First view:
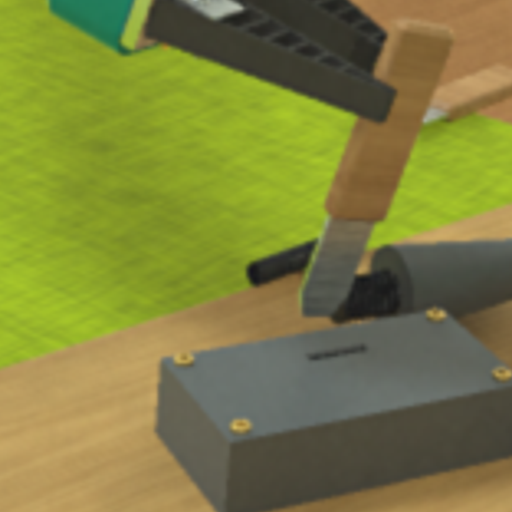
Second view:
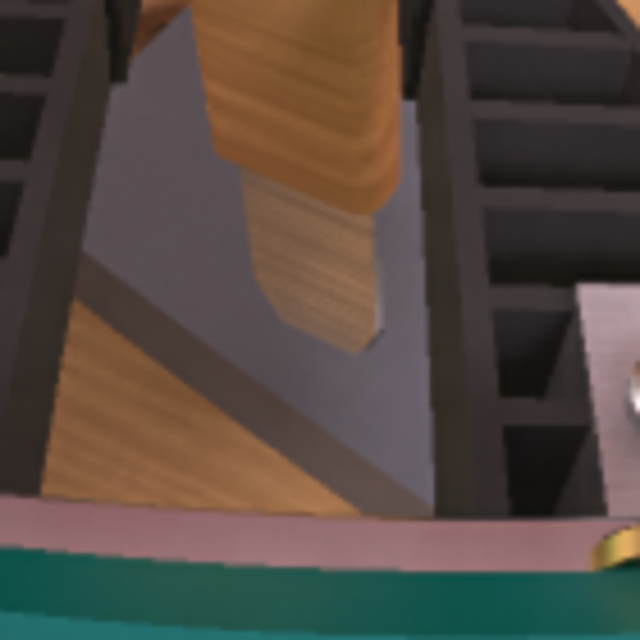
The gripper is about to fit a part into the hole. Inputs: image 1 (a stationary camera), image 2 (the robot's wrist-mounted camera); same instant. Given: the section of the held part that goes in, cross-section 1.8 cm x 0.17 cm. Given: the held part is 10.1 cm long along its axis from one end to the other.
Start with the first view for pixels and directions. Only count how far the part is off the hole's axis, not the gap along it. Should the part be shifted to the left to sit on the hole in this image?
No
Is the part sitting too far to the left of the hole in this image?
Yes
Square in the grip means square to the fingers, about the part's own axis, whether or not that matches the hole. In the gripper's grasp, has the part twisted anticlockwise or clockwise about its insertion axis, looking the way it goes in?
Clockwise
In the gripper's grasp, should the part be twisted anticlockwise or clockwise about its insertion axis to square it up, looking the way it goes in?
Anticlockwise
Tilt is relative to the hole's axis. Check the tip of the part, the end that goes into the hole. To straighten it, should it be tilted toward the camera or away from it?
Away from it
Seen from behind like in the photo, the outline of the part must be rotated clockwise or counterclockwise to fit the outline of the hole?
clockwise
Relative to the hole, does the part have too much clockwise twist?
No.
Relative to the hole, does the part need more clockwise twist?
Yes.
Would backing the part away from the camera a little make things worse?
Yes
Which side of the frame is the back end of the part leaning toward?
Right
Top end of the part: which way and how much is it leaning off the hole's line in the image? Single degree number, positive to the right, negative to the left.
15°
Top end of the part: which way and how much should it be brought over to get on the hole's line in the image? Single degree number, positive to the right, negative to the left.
-15°
